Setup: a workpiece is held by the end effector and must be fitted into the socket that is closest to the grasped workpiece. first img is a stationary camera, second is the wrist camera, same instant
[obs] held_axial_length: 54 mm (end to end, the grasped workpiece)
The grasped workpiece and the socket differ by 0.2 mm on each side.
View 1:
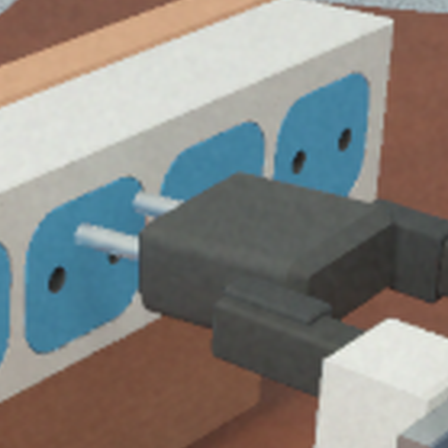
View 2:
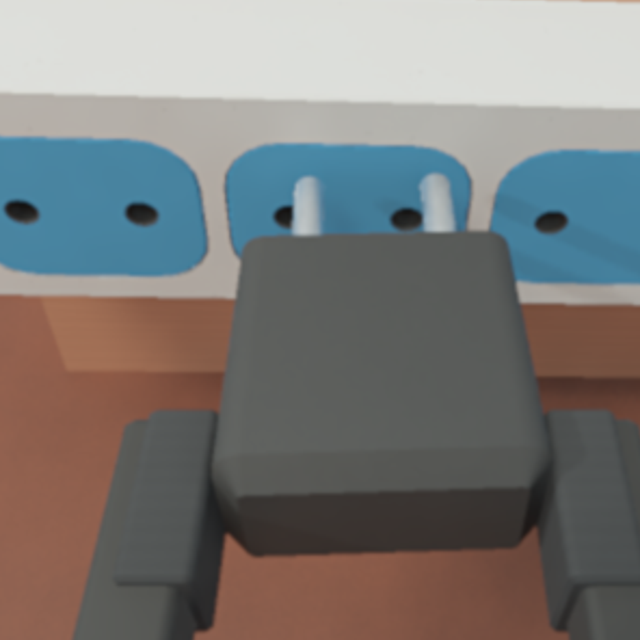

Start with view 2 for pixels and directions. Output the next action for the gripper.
Roll the workpiece 2° clockwise, as seen from its back end. Shift the workpiece 3.8 mm left and 9.8 mm away from the camera. Then slide it straight in.
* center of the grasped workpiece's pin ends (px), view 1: (109, 217)
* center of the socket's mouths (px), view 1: (87, 265)
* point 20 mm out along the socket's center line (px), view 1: (168, 293)
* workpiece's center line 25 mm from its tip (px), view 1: (215, 245)
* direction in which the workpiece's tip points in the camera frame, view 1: [-0.73, -0.26, 0.63]
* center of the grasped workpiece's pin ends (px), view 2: (372, 184)
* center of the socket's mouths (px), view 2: (348, 218)
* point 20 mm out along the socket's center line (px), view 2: (346, 315)
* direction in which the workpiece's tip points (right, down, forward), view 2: [-0.03, -0.65, 0.76]
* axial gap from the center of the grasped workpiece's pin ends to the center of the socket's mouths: 2.4 mm
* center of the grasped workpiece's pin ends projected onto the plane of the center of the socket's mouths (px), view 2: (372, 173)
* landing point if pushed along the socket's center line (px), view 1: (99, 214)
